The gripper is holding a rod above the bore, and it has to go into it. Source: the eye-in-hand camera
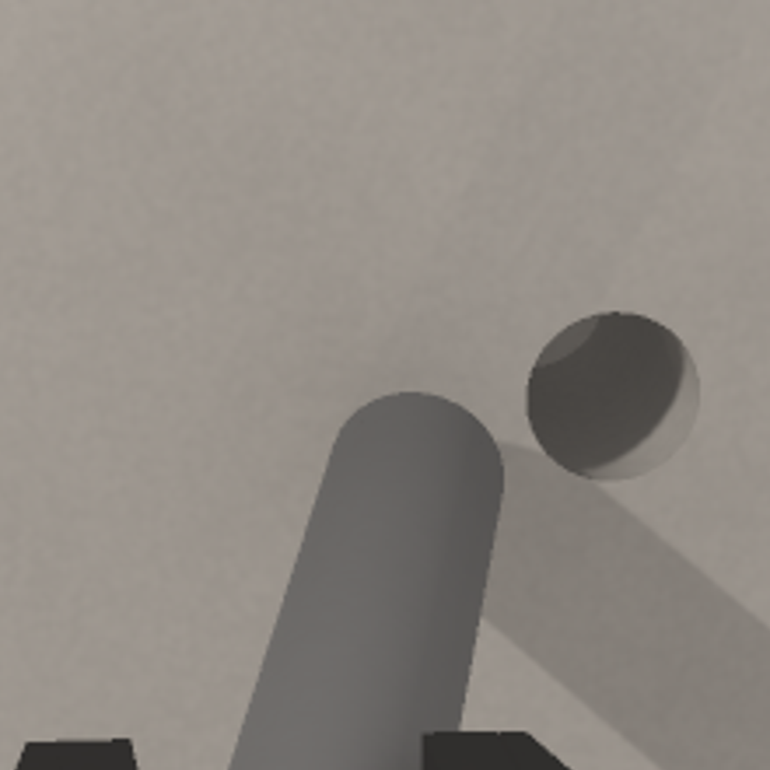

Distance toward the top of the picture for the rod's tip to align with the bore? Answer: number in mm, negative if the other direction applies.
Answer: 3.5
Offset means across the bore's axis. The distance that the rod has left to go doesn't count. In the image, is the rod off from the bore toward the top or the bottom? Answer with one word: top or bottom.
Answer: bottom
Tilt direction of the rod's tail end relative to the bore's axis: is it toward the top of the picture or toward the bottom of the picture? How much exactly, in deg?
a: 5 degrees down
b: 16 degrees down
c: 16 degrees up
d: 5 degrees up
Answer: a
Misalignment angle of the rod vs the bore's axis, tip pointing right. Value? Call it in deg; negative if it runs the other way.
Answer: 15
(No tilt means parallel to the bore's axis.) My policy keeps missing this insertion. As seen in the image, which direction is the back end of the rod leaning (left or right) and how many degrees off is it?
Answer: Left, 15 degrees
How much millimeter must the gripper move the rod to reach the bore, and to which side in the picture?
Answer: 11.7 mm to the right
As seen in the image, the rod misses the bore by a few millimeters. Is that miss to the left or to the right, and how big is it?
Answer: To the left, 11.7 mm
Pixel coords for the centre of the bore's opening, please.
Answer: (613, 397)
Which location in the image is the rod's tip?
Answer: (416, 473)
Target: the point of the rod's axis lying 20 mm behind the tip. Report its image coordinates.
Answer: (376, 630)
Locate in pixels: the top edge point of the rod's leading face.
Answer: (417, 392)
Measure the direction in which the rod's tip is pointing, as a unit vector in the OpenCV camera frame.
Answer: [0.25, -0.24, 0.94]
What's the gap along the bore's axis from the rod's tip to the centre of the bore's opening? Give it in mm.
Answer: 3.0 mm
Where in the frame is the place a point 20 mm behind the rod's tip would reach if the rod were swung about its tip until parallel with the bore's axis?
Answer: (486, 601)
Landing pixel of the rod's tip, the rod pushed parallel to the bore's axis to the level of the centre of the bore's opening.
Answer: (407, 456)
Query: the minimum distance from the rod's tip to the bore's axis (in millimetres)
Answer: 12.2 mm
